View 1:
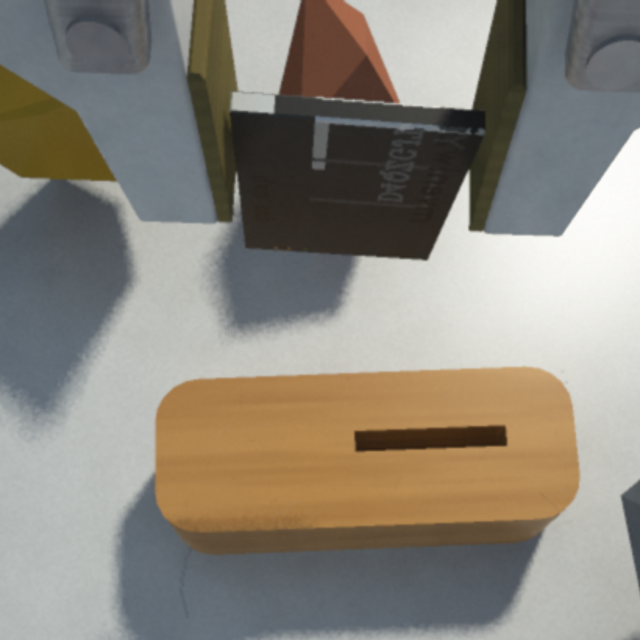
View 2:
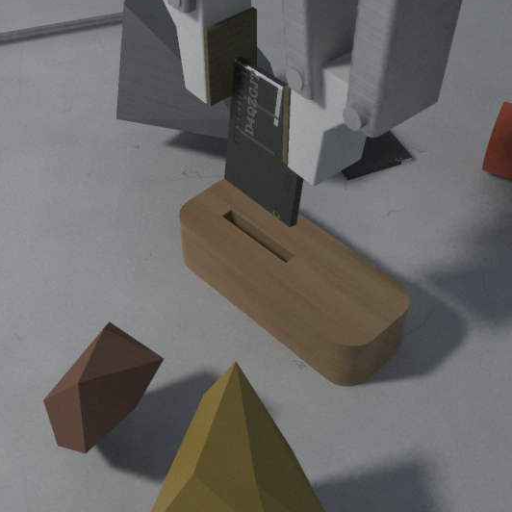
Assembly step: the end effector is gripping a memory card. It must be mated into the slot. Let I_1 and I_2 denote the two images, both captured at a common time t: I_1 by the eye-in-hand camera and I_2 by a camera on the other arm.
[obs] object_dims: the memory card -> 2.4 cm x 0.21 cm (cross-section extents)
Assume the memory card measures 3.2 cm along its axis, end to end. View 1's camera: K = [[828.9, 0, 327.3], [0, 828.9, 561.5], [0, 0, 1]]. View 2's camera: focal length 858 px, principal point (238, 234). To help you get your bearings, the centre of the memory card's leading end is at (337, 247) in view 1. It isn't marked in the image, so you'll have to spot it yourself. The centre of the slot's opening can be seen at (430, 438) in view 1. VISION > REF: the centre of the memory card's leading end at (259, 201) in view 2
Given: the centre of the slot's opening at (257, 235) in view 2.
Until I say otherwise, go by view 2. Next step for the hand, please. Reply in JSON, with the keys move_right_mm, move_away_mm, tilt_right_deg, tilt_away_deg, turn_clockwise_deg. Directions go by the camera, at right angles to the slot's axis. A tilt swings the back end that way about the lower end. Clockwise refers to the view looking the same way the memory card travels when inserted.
{"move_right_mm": -0.3, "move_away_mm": 21.4, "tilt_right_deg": -6, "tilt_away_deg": -9, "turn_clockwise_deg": -5}
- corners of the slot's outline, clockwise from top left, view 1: (354, 430), (505, 425), (507, 446), (355, 451)
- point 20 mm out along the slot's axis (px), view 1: (447, 390)
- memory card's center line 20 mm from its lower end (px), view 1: (349, 173)
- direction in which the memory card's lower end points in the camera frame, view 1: [-0.05, 0.02, 1.00]
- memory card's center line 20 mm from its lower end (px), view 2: (267, 127)
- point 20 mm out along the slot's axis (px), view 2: (257, 183)
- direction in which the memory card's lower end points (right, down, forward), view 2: [-0.08, 0.80, 0.60]
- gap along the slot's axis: 33.9 mm
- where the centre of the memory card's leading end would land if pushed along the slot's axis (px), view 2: (258, 293)
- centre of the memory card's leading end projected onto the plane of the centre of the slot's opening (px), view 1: (335, 359)
